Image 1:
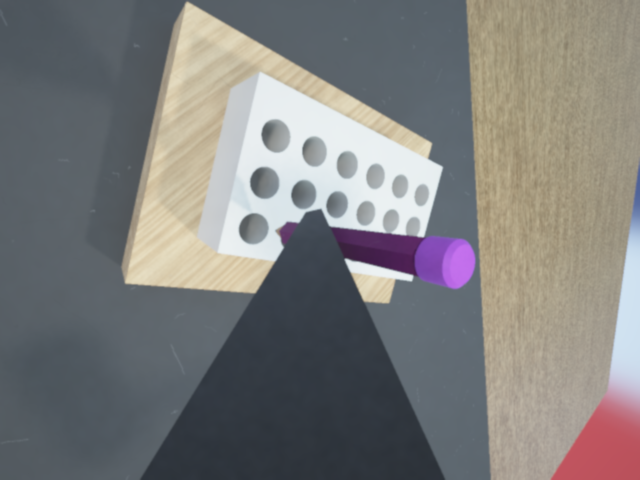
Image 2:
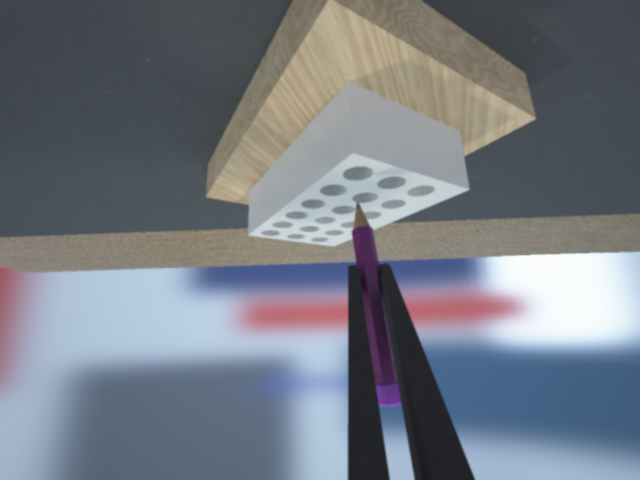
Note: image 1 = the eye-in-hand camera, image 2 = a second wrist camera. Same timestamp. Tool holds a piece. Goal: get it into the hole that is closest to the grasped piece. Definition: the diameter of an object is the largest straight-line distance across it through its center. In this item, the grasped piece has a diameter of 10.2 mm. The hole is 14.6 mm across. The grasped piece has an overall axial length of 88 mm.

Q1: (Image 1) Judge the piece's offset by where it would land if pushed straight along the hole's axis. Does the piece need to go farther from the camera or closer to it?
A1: Closer to the camera, by 4 mm.
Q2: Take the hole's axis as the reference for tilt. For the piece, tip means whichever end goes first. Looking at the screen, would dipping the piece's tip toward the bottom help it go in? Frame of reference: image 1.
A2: No
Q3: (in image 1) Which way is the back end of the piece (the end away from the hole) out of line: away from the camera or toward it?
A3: Toward it
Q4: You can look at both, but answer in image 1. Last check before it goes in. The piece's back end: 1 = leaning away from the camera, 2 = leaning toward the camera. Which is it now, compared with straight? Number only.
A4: 2
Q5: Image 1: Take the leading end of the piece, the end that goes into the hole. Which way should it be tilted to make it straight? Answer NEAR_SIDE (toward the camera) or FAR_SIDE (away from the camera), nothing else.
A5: NEAR_SIDE
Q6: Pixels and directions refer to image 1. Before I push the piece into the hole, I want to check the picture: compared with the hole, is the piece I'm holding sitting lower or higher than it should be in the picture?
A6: higher
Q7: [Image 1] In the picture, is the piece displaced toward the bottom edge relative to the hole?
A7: No
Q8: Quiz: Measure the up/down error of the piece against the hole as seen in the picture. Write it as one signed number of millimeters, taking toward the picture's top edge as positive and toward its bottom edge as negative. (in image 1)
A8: +3 mm
